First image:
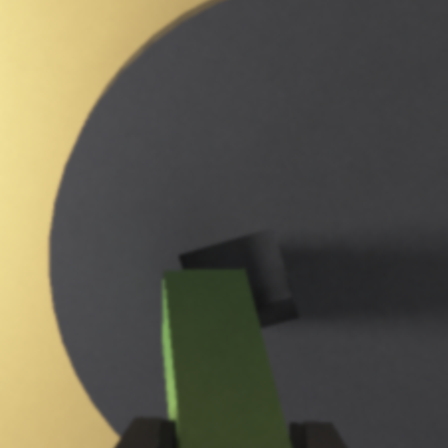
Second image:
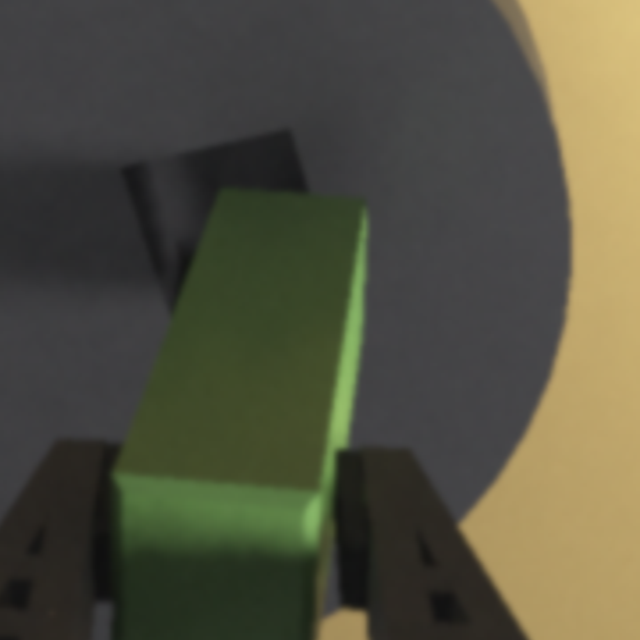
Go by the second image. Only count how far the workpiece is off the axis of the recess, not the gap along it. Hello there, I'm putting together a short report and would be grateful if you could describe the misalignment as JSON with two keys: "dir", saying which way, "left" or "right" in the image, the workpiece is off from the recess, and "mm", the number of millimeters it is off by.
{"dir": "right", "mm": 7}

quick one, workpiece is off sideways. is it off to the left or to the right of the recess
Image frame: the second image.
to the right

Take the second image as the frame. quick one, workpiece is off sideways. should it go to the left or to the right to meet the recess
to the left

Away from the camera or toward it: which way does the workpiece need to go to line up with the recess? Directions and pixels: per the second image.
away

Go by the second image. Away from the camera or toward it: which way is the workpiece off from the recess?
toward

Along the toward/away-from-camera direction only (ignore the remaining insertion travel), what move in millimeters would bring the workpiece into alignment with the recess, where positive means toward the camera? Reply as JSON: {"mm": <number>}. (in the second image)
{"mm": -1}

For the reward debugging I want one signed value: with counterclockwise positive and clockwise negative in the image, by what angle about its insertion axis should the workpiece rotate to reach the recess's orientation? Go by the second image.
17°

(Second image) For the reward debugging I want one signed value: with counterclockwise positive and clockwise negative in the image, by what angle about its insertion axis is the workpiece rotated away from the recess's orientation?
-17°

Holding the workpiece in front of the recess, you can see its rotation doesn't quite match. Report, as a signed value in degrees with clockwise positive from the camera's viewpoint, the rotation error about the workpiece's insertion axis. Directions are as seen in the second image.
+17 degrees

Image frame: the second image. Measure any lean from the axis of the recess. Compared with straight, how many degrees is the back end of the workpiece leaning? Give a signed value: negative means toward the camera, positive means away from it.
-7°

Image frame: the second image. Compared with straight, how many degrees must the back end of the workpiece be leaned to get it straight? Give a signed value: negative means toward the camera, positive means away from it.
+7°

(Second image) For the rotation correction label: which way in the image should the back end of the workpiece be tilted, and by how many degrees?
Right, 4°

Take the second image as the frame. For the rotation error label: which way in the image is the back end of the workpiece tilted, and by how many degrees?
Left, 4°

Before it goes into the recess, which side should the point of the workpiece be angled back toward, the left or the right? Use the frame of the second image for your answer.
It should be angled back toward the left.
